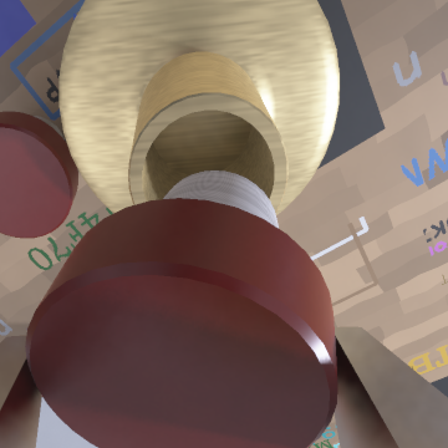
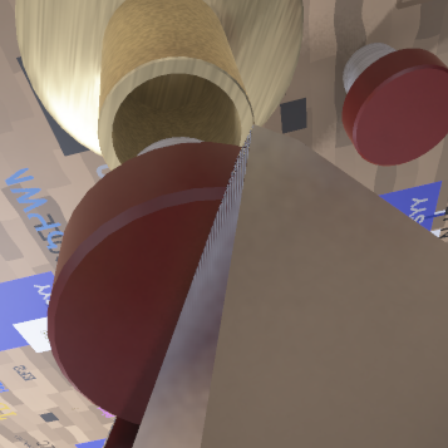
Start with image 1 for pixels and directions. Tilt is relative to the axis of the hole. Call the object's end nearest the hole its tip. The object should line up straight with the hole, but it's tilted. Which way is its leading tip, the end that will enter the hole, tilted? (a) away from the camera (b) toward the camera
b
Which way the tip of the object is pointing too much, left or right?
It points too much to the right.
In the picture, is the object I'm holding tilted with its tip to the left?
No
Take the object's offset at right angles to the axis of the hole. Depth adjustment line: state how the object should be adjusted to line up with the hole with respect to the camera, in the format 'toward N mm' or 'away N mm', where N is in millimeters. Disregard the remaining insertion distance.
toward 1.1 mm
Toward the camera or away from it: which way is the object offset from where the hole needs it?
Away
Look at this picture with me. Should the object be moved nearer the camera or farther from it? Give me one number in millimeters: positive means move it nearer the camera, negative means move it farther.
+1.1 mm
